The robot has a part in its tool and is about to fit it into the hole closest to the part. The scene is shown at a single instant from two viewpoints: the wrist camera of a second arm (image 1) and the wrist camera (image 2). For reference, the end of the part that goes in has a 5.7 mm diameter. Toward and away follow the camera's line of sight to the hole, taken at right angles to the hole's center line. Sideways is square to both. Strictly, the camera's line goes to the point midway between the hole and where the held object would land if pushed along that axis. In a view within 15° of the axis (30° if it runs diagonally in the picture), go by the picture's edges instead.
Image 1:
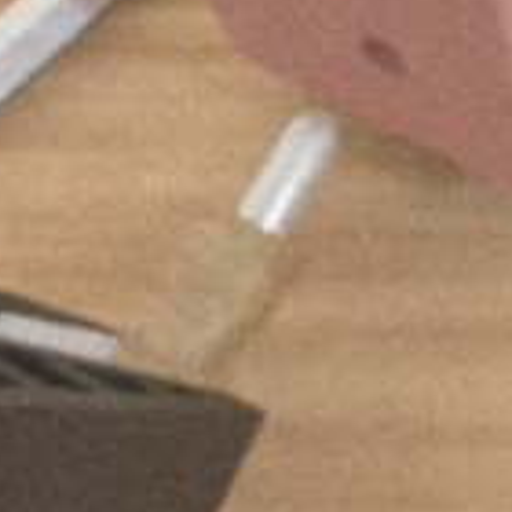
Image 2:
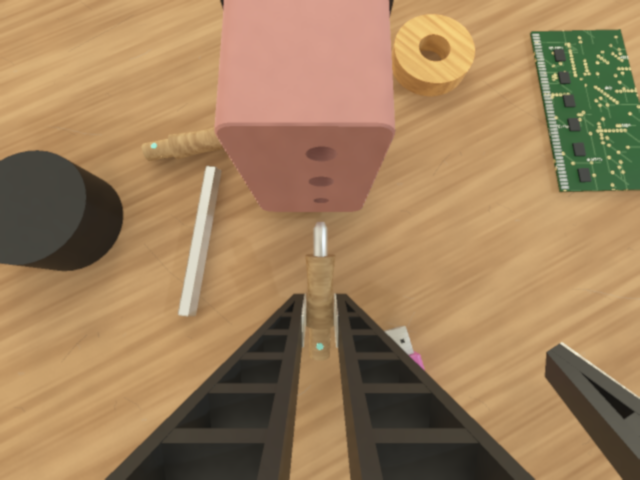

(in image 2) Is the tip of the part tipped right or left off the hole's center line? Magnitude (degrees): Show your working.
Tip at (320, 222)
50 mm back along its center line: (319, 342)
If it were straight, that would be at (320, 352)
The difference has a component of 0.6 px left
At about 2.54 px/mm, that's 0.6 / 2.54 = 0.2 mm
Its rear end leans asin(0.2 / 50) = 0° that way
Answer: 0°
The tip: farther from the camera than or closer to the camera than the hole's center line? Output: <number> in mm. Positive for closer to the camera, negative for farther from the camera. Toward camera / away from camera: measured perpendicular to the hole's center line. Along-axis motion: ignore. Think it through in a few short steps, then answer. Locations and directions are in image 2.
Image 2: tip at (320, 222), hole at (321, 200)
Image 1: tip at (327, 114), hole at (386, 58)
Let g be the gap along the axis, d the offset away from image 2's camera, and s the offset to the right in image 2
s ≈ -0.2 mm
In image 2 it looks 8.5 mm out along the axis: 0.95 g + 0.32 d = 8.5
In image 1 it looks -0.9 mm across the axis (right is positive): 0.56 d + 0.83 s = -0.9
Solving: g = 9.4 mm, d = -1.3 mm
Answer: +1.3
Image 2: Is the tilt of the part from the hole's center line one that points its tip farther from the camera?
No
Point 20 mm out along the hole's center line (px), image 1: (269, 197)
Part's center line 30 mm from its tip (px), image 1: (176, 369)
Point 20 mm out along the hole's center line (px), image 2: (320, 248)
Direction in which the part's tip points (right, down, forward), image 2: [0.01, -1.00, -0.09]
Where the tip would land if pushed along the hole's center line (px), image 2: (320, 199)
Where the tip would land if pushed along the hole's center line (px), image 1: (381, 49)
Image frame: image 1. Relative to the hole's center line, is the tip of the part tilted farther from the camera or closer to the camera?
Closer
